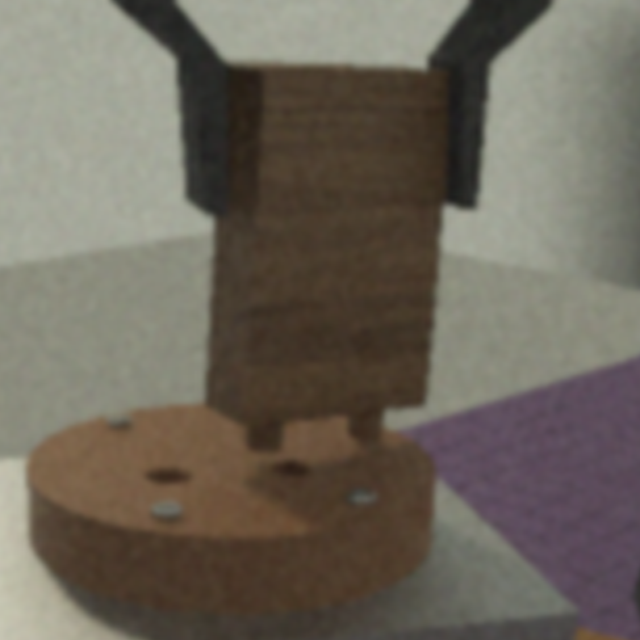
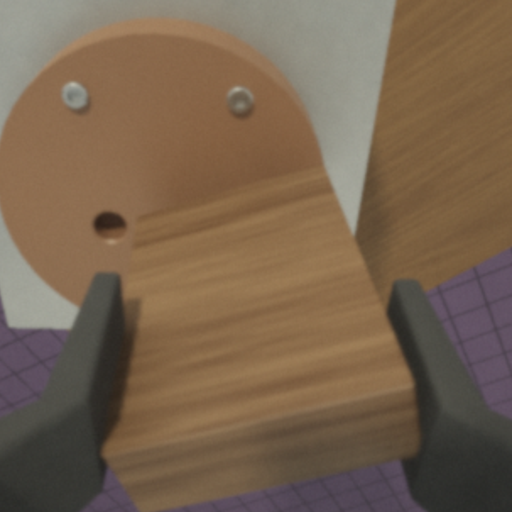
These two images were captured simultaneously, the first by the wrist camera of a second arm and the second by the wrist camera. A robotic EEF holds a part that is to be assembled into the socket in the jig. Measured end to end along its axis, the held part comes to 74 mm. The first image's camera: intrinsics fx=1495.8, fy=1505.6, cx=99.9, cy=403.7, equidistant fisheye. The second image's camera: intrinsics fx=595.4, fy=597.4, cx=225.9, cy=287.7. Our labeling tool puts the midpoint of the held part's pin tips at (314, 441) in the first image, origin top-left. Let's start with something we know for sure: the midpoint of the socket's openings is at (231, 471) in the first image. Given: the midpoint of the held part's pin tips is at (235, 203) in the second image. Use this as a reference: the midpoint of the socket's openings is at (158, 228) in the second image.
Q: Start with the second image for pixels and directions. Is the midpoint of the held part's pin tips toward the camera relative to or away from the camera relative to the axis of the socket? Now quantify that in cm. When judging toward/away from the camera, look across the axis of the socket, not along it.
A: 1.04 cm toward
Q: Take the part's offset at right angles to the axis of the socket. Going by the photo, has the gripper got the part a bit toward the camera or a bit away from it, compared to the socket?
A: A bit toward the camera, 10.4 mm.
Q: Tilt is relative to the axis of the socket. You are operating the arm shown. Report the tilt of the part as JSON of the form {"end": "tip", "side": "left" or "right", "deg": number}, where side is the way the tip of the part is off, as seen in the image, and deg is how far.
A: {"end": "tip", "side": "left", "deg": 3}
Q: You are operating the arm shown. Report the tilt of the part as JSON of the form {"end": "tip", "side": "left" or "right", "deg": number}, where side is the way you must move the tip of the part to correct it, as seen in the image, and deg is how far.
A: {"end": "tip", "side": "right", "deg": 3}
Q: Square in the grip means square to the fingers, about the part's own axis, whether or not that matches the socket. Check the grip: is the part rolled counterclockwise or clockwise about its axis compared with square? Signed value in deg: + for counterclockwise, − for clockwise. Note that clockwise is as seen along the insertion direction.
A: 18
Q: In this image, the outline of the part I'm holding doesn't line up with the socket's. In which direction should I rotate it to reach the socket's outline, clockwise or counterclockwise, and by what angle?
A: Clockwise, 18°.
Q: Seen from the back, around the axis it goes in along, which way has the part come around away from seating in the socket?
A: Counterclockwise
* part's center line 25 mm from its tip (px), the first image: (324, 318)
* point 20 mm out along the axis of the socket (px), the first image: (232, 370)
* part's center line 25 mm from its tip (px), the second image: (242, 261)
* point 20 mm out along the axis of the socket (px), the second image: (149, 274)
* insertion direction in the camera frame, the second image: [0.01, -0.59, 0.81]
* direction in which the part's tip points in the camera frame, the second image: [-0.05, -0.60, 0.80]
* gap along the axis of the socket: 0.19 cm
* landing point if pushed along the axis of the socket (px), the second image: (235, 199)
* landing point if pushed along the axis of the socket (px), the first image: (314, 451)
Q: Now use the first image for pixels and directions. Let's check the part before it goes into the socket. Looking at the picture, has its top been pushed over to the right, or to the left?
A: Right
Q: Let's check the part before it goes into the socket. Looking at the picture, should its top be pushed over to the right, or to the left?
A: Left
